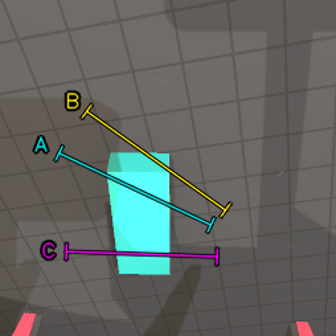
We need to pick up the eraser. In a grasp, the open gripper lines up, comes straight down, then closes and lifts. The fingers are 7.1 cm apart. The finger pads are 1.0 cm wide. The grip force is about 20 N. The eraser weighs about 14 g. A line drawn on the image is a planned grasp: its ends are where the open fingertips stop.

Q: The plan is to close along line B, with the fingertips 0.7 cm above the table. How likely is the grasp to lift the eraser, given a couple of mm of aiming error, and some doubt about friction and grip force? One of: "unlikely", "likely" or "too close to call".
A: unlikely
